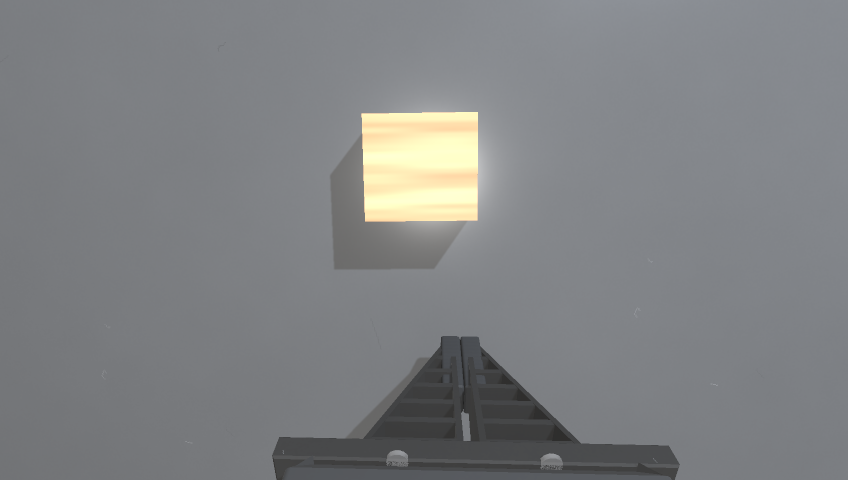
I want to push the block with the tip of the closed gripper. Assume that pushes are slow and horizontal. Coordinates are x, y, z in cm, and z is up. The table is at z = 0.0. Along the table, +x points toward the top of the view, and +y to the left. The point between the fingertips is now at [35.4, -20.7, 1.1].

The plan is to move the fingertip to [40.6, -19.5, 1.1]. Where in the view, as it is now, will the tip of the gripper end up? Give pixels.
[421, 196]

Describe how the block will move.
It slides along with almost no turn.
